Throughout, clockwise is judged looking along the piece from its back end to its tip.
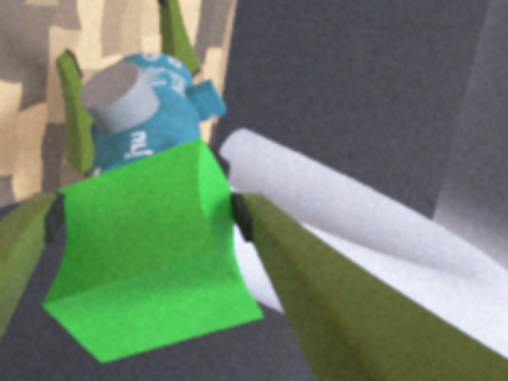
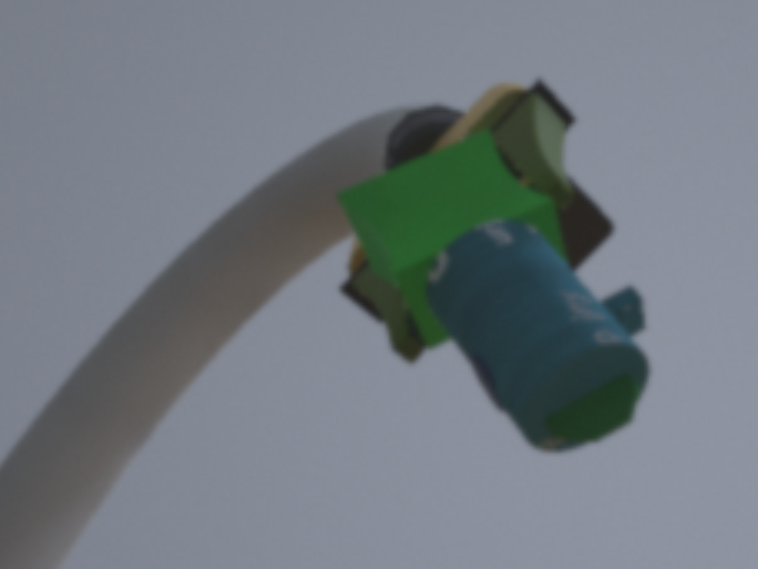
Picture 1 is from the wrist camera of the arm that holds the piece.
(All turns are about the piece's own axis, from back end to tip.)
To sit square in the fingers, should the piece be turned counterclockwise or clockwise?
clockwise

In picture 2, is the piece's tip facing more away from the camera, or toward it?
toward
